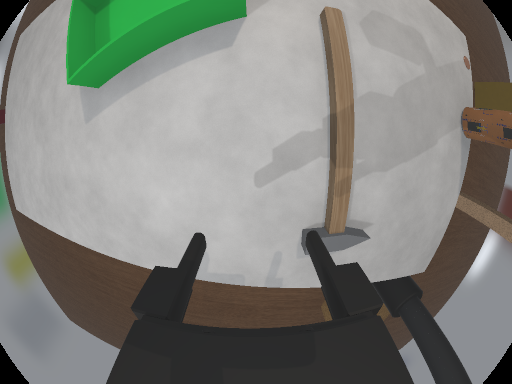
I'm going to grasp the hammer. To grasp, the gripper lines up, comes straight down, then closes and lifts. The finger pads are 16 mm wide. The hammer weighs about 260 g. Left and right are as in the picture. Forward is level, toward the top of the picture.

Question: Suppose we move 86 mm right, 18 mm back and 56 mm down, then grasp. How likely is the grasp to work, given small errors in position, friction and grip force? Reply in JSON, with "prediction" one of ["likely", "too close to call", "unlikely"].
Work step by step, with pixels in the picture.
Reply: Open fingertips: (303, 224) and (361, 220)
Their height above the table: 8 mm
Way in: clear.
The fingers overlap it by 7 mm from their tips.
Width at the pads: 18 mm
Once gripped, the pads press on it head-on.
Weight: about 260 g
Center of mass: (334, 222), 2 mm horizontally from the middle of where it's gripped
The pads can hold that.
Answer: {"prediction": "likely"}

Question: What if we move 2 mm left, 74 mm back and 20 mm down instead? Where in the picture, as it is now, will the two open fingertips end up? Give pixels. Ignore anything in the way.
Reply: (219, 287) and (289, 286)

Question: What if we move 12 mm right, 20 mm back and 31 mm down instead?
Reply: (229, 240) and (307, 238)

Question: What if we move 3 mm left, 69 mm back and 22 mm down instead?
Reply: (217, 283) and (287, 282)

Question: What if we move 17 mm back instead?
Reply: (209, 258) and (302, 257)
